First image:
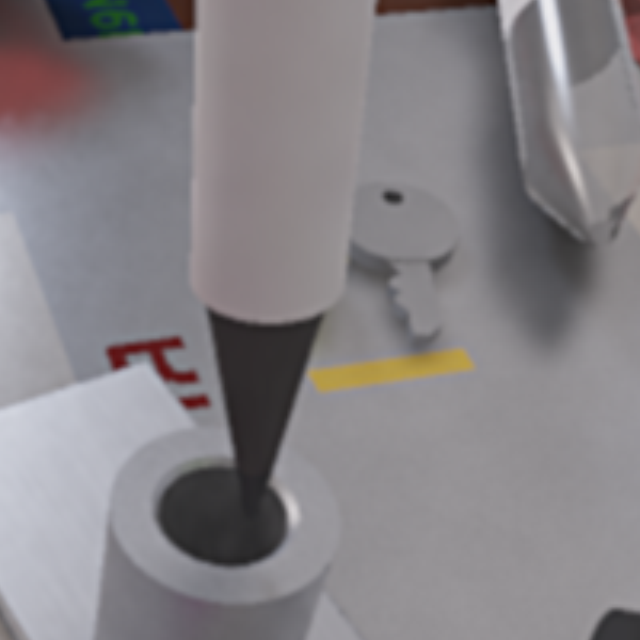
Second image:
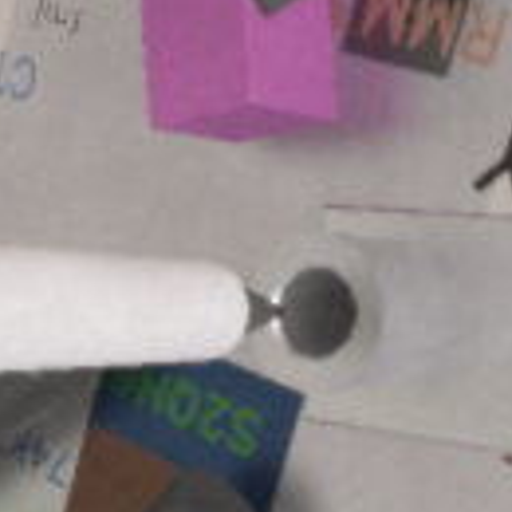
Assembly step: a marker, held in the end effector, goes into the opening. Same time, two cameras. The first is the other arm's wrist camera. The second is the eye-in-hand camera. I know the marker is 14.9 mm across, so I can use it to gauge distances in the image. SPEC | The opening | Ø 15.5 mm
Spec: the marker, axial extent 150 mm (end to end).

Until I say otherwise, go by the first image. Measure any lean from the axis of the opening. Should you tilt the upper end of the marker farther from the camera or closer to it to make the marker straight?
closer
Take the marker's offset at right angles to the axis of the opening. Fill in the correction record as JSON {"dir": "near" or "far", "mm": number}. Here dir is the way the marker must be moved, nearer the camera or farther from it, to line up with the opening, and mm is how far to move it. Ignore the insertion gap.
{"dir": "far", "mm": 3}
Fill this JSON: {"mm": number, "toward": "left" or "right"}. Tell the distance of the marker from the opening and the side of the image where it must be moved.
{"mm": 3, "toward": "left"}
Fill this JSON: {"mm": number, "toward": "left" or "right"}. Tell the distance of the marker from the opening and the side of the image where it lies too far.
{"mm": 3, "toward": "right"}
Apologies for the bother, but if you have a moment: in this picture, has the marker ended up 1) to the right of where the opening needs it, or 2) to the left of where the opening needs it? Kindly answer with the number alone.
1
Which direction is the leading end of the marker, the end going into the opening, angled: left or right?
right
